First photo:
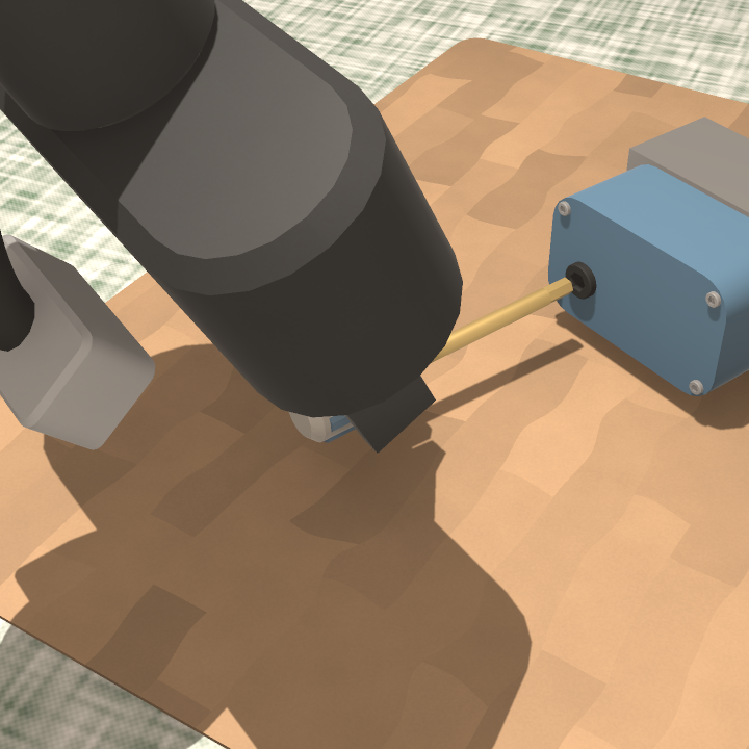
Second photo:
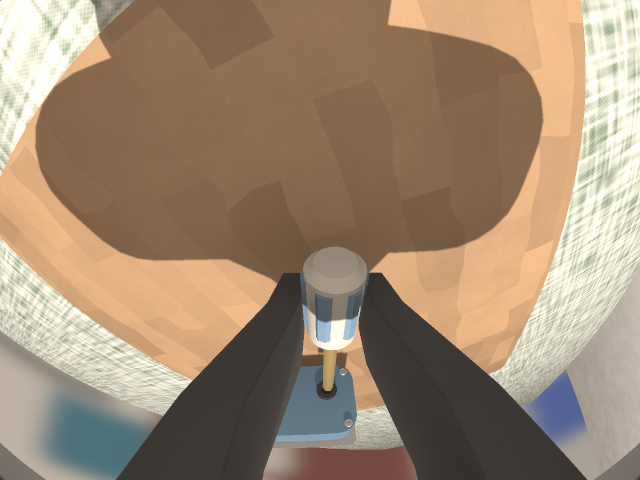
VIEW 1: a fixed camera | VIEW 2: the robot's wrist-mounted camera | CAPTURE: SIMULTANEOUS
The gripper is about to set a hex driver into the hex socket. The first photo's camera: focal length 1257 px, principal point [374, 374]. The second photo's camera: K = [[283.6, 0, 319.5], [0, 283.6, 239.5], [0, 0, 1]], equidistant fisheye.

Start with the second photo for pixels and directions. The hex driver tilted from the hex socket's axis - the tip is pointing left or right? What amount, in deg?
1° left
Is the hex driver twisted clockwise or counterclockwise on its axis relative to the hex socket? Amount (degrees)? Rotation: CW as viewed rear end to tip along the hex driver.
3° clockwise
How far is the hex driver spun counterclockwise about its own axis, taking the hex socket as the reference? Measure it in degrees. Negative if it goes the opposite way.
-3
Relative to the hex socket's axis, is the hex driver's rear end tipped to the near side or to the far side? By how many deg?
3° to the far side
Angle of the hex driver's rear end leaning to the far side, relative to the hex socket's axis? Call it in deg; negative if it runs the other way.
3
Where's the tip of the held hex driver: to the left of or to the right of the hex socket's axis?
right
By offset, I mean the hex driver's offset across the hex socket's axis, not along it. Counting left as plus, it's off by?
-0.7 mm
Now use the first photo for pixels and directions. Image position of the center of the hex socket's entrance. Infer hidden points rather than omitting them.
[577, 282]
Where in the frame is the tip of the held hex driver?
[568, 285]
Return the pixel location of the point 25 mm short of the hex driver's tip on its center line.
[509, 313]
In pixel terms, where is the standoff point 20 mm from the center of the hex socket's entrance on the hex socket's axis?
[532, 303]
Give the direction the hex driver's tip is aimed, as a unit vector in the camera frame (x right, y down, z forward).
[0.82, -0.40, 0.41]
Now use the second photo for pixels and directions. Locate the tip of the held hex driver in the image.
[327, 387]
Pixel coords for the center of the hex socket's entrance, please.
[326, 389]
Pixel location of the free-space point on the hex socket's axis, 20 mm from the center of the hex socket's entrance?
[326, 378]
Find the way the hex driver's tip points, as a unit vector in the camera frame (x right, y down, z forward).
[0.00, 0.76, 0.65]
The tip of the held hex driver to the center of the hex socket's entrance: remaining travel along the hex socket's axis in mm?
3.5 mm
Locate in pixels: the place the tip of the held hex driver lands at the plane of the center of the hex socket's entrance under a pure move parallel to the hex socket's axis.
[327, 388]
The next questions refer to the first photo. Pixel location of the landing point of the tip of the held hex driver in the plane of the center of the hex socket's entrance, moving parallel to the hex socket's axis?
[575, 281]
